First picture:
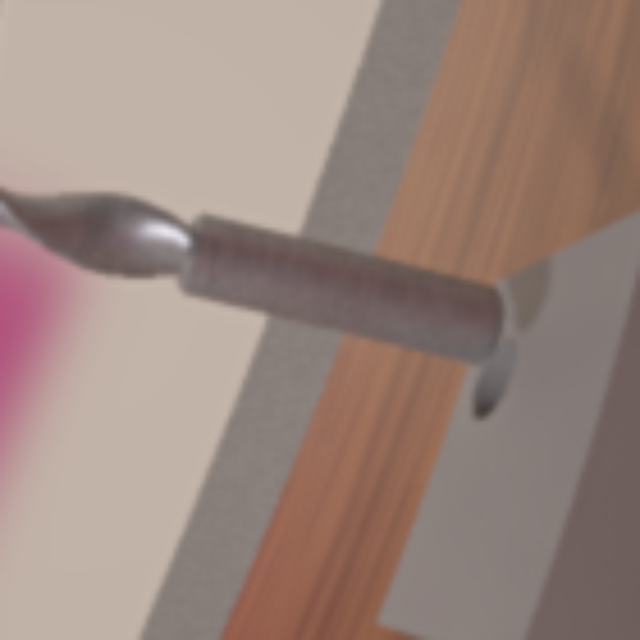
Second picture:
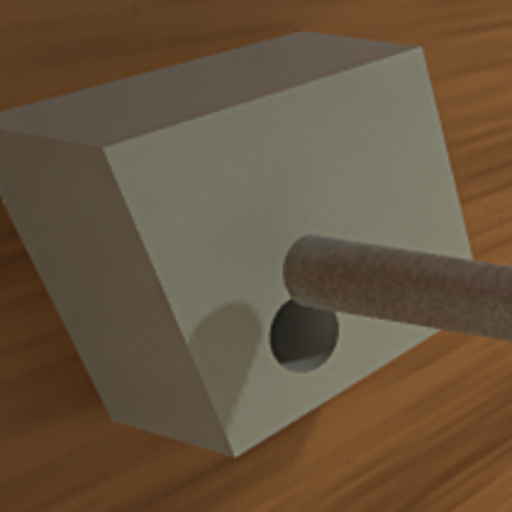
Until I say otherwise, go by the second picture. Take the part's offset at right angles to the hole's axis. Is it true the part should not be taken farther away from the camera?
No

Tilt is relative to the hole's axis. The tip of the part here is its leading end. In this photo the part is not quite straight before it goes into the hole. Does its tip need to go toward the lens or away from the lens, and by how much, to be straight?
Away from the lens, 8.9°

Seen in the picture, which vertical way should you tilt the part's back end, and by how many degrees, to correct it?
Down, 3.0°

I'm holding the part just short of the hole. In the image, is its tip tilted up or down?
Down

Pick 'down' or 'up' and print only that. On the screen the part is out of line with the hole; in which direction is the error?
up
